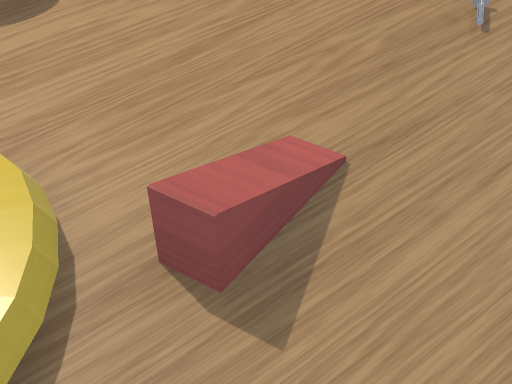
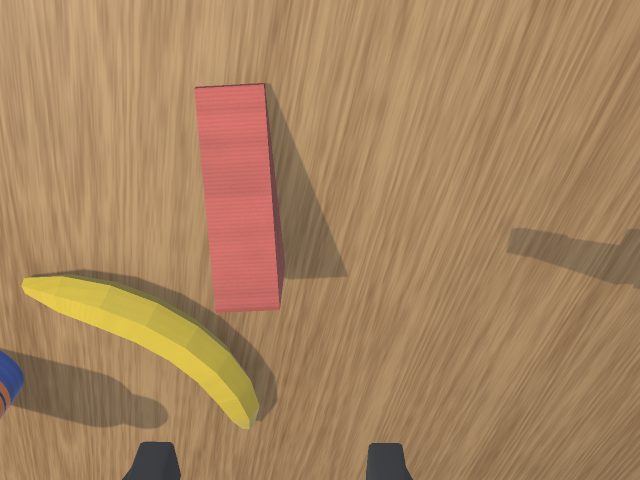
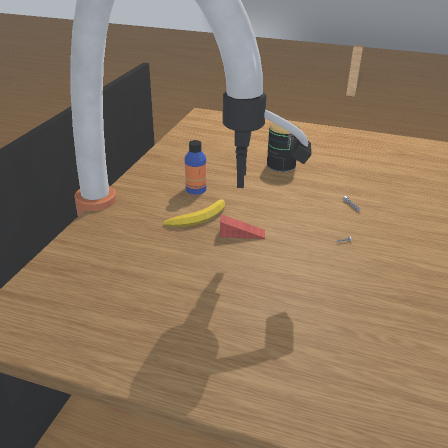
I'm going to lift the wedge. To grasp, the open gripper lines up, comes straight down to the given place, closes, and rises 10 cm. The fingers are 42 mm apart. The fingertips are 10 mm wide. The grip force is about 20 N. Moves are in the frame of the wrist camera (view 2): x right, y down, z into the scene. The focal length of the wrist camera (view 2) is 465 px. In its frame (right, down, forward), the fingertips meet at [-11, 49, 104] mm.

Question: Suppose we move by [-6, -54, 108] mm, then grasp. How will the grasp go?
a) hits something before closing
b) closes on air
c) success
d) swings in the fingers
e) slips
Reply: a

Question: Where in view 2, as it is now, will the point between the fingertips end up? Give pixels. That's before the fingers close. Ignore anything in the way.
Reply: [284, 229]

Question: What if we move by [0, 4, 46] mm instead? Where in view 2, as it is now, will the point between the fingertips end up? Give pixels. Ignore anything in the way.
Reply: [287, 404]

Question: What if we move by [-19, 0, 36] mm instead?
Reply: [220, 402]

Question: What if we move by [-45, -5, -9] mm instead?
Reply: [46, 452]
